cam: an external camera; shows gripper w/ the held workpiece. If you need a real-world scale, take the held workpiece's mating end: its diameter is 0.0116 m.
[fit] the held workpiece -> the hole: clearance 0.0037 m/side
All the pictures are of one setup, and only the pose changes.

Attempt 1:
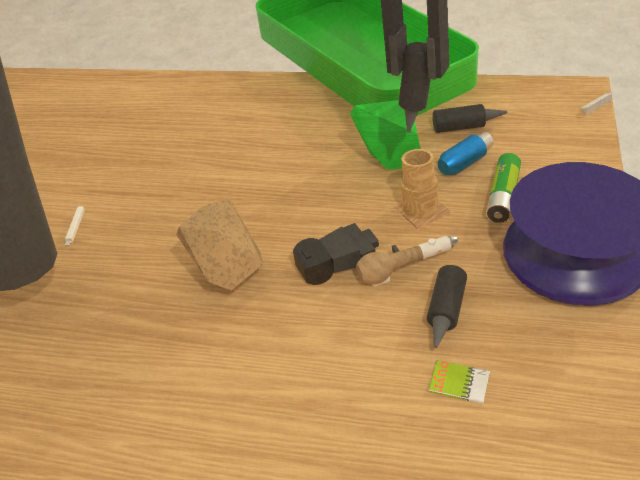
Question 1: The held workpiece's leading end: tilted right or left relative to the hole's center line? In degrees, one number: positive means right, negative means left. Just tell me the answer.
-11
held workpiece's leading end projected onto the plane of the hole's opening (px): [410, 156]

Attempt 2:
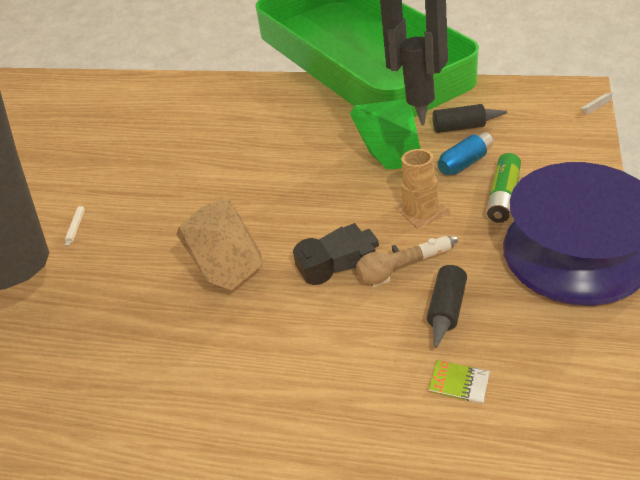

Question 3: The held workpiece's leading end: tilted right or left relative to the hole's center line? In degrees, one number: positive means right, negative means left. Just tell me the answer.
+1
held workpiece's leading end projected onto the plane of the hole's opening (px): [424, 157]
